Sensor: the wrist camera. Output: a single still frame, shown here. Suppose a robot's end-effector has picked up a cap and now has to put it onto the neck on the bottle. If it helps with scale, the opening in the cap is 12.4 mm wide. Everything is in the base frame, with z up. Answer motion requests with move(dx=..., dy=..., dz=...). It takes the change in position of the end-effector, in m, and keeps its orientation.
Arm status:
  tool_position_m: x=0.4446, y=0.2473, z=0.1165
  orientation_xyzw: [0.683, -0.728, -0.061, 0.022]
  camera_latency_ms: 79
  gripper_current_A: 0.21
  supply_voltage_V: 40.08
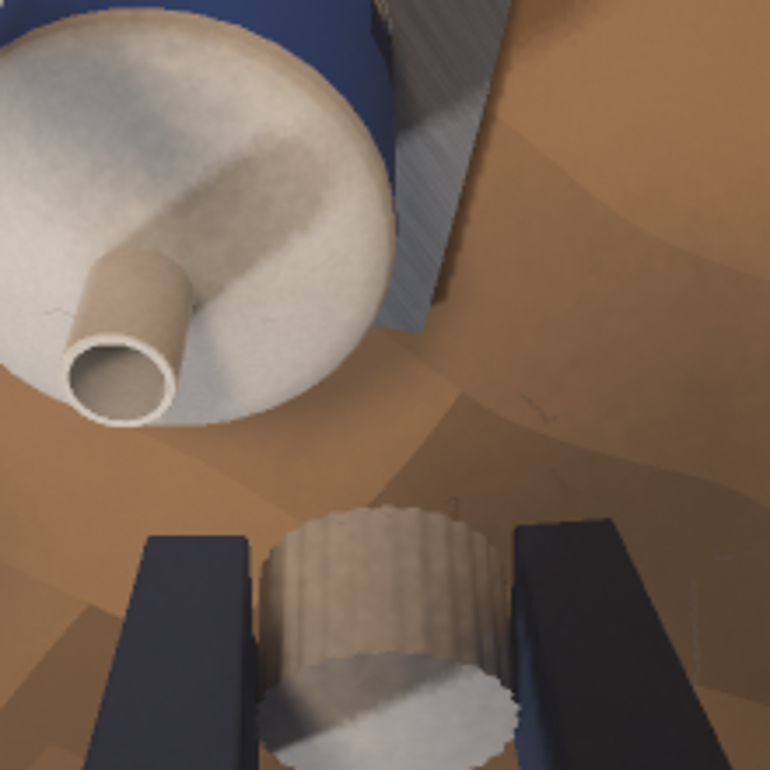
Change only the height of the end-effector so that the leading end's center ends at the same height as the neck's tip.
move(dx=0.0000, dy=0.0000, dz=-0.0311)
